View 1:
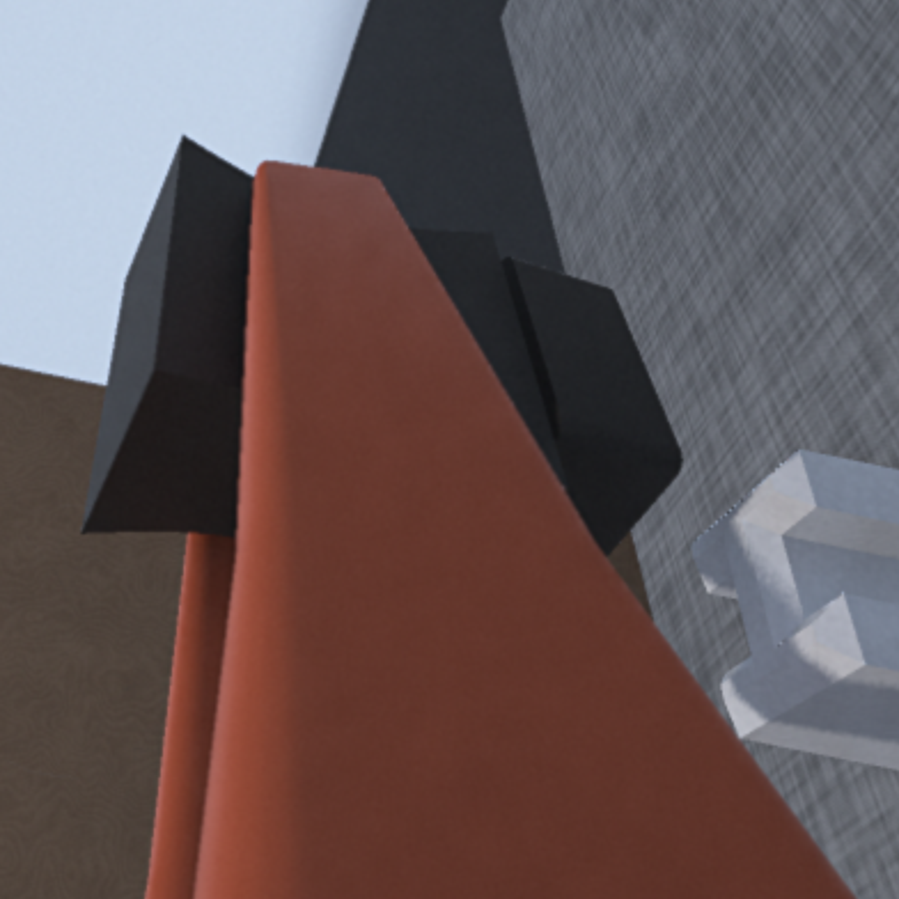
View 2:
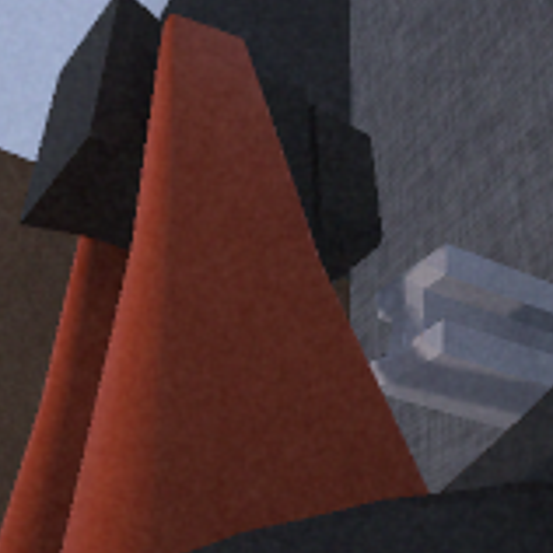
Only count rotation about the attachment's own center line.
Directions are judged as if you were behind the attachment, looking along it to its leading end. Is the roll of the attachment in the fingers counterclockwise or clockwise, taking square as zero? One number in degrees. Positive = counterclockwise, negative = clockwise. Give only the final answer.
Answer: -6
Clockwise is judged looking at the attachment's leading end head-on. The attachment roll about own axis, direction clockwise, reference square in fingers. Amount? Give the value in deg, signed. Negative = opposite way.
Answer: -6
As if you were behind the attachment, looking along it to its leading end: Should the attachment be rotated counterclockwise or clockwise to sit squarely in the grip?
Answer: Counterclockwise
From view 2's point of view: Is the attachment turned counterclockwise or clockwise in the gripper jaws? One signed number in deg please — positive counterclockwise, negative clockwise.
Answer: -6
